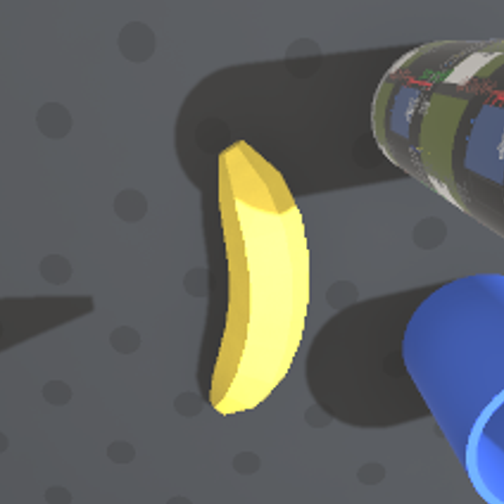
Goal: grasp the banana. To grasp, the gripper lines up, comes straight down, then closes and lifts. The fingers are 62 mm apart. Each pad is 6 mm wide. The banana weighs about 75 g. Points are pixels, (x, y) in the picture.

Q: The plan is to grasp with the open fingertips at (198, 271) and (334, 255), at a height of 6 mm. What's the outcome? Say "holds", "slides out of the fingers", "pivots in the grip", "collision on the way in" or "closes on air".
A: holds
